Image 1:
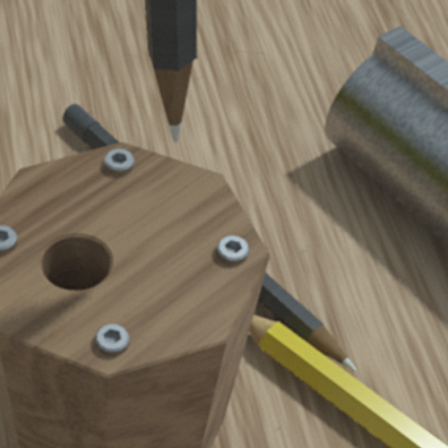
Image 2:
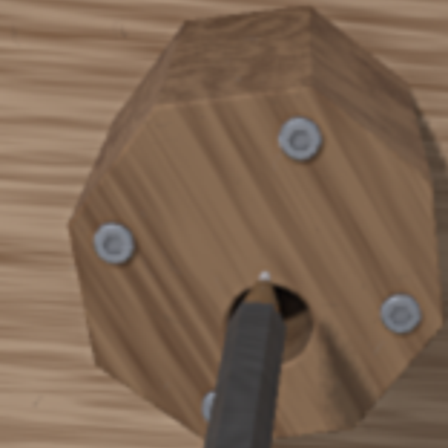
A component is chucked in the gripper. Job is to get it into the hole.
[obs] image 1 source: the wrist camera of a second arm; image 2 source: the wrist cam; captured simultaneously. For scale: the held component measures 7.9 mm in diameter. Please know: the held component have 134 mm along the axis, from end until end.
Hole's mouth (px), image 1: (75, 261)
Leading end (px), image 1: (175, 140)
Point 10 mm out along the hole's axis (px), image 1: (74, 225)
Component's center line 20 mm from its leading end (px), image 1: (171, 28)
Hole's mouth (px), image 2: (269, 327)
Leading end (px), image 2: (265, 273)
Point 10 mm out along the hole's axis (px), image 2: (268, 351)
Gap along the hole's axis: 25.8 mm
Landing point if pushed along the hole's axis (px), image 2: (269, 217)
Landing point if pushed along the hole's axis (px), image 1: (164, 246)
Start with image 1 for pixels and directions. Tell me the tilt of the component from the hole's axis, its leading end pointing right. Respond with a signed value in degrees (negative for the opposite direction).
7
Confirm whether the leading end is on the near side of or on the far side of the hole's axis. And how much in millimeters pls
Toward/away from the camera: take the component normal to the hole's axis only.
Far side, 4.4 mm
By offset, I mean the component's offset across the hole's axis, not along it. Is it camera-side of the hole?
No.
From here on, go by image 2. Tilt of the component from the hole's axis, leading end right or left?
Right
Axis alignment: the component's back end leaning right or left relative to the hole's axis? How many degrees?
Left, 2 degrees
